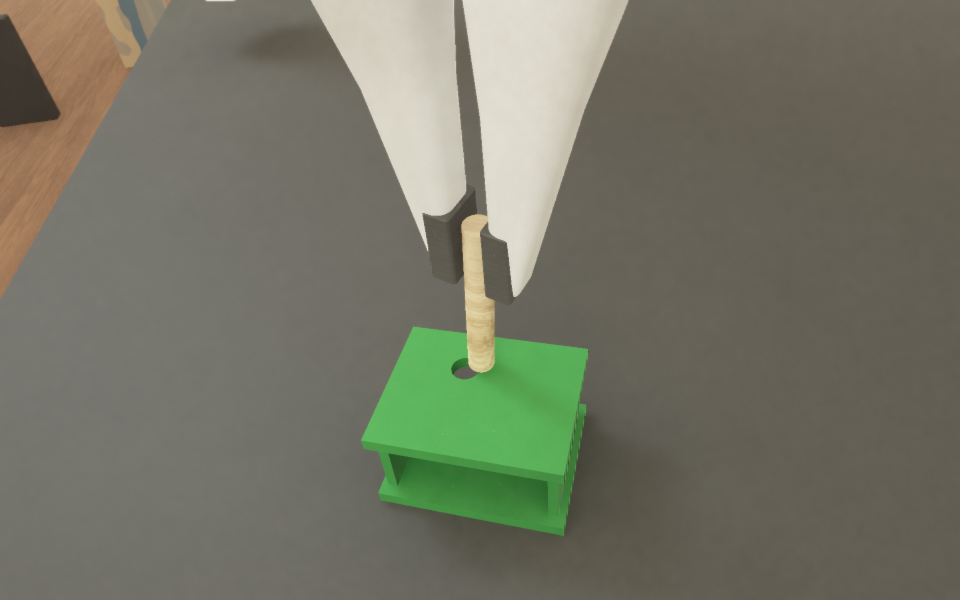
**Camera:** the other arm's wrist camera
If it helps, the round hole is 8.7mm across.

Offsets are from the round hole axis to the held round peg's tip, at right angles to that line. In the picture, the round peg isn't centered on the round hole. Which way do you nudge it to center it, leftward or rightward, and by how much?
Leftward, 5 mm
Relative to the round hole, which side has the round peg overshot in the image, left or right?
Right
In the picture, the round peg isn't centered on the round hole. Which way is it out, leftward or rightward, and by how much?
Rightward, 5 mm
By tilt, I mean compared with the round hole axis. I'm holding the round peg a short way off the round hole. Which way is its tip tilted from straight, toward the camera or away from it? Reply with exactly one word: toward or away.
away
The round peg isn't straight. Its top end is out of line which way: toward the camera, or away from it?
toward
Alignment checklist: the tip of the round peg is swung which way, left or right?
left
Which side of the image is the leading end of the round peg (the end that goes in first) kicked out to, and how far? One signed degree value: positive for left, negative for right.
3°
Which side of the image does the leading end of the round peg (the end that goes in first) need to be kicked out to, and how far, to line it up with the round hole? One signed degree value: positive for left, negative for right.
-3°
